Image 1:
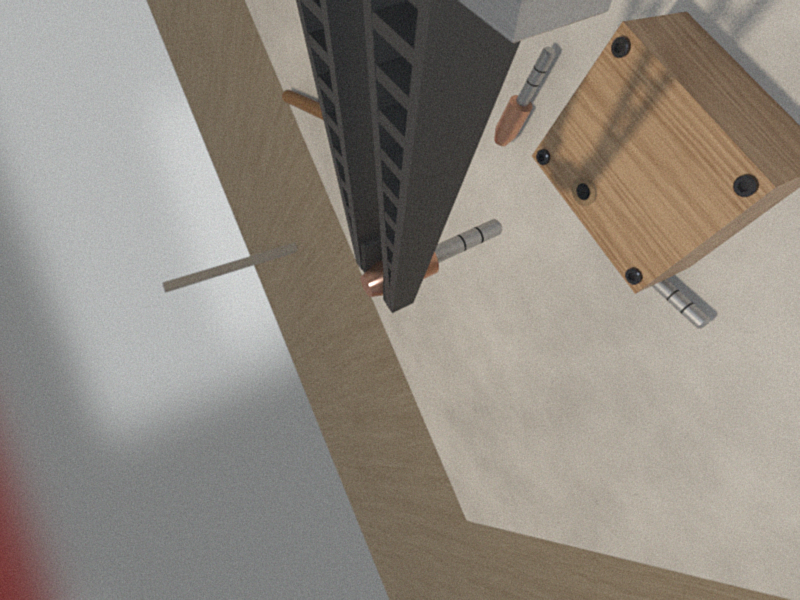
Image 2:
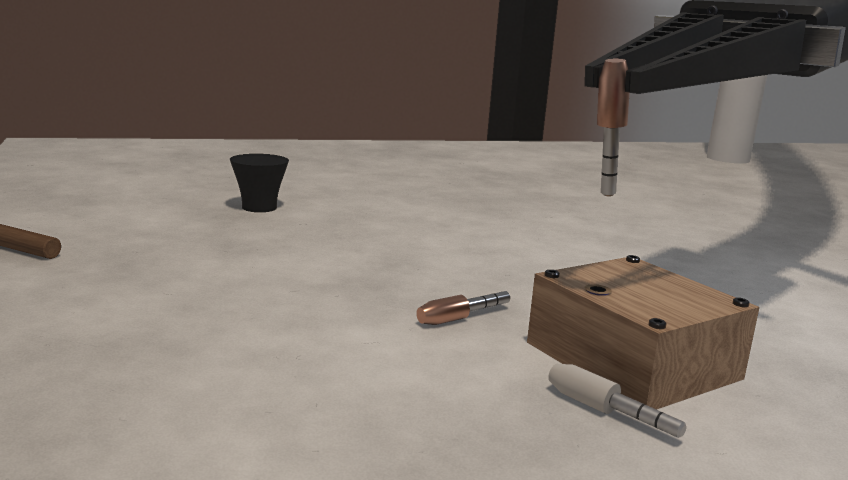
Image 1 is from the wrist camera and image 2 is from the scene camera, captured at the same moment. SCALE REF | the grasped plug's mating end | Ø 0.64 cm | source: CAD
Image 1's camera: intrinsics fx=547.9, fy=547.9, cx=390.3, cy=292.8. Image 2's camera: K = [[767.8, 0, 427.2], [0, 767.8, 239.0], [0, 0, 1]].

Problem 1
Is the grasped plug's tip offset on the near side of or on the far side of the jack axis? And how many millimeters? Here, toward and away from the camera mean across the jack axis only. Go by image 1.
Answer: Far side, 2.2 mm
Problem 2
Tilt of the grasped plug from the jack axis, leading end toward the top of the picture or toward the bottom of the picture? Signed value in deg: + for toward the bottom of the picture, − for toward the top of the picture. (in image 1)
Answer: -5
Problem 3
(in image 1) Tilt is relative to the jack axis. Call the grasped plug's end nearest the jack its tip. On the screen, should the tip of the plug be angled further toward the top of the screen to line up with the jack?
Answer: No
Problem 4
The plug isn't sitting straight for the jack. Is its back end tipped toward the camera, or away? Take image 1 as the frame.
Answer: Away
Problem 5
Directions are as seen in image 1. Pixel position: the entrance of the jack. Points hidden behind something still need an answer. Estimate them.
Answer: (583, 191)
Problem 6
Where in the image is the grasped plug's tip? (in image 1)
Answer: (498, 225)
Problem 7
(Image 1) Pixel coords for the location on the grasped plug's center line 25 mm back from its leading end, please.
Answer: (441, 252)
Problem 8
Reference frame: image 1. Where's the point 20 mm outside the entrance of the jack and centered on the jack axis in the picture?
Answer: (546, 204)
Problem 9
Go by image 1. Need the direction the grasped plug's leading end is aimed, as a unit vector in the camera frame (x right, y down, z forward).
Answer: [0.86, -0.40, 0.31]
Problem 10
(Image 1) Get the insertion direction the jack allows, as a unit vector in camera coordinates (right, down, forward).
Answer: [0.85, -0.32, 0.43]
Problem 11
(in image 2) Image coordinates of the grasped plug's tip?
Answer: (608, 194)
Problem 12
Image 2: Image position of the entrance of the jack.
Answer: (598, 289)
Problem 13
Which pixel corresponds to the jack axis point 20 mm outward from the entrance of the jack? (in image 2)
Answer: (604, 245)
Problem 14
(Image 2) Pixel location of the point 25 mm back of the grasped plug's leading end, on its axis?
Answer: (611, 136)
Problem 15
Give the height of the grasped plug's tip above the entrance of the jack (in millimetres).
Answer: 42.8 mm
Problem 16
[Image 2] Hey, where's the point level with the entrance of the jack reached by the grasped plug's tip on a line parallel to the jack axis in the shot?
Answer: (594, 290)
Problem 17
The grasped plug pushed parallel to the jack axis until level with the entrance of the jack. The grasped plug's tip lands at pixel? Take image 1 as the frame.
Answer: (580, 197)
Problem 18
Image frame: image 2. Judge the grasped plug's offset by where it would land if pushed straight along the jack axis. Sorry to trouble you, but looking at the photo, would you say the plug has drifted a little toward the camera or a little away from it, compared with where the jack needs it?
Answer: toward
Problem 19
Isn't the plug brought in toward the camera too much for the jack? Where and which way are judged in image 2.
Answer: Yes
